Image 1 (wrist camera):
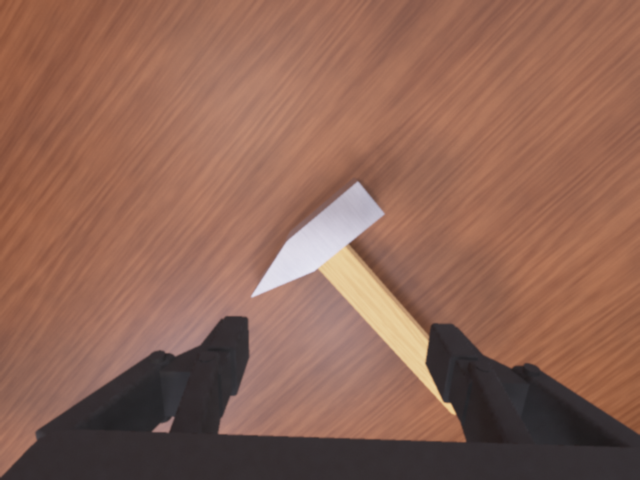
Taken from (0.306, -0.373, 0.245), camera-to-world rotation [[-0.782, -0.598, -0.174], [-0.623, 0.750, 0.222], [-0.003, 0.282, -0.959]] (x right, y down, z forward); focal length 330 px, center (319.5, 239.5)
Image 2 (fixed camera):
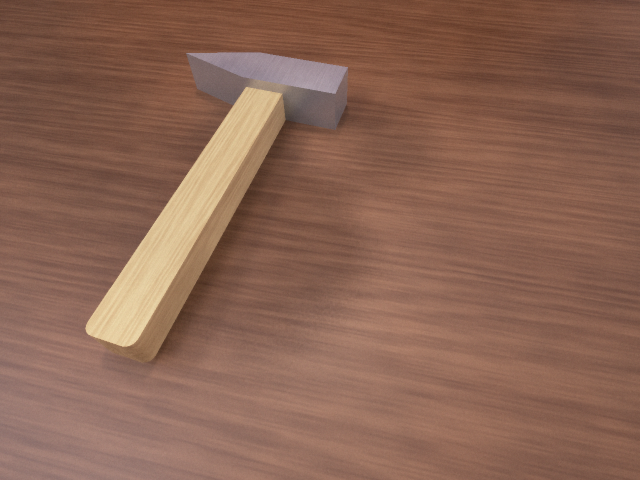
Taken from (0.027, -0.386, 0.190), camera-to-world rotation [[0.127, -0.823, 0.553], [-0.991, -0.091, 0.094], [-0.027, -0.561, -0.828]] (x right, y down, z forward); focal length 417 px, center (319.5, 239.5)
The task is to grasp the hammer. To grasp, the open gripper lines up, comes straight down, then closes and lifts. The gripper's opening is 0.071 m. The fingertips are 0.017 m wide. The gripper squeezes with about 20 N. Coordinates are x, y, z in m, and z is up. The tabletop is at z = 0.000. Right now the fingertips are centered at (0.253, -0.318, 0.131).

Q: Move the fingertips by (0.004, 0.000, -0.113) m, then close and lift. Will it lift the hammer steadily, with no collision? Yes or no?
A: No

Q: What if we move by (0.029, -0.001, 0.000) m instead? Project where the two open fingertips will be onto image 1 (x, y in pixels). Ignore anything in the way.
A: (187, 294) and (373, 301)

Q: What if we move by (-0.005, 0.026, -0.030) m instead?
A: (240, 344) and (381, 349)
